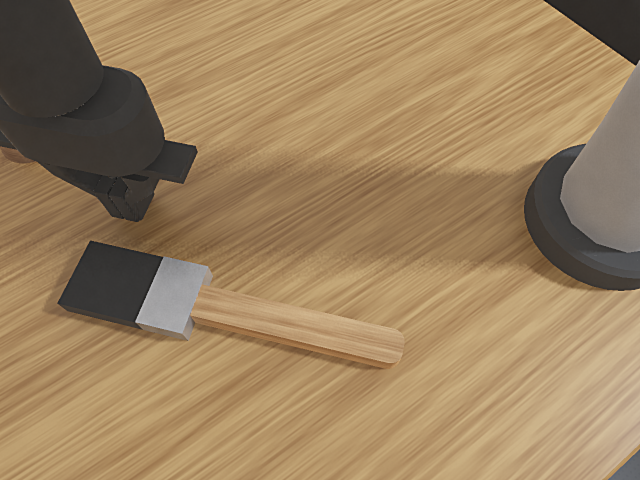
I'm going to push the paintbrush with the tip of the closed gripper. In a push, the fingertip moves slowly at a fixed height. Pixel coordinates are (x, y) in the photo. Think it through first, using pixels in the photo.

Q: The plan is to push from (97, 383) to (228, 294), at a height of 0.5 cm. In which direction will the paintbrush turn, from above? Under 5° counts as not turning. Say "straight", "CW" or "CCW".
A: Center of mass: (206, 305)
Looking along the push, its line passes 0.2 cm right of the center of mass.
That leaves almost no lever to turn it.
Answer: straight
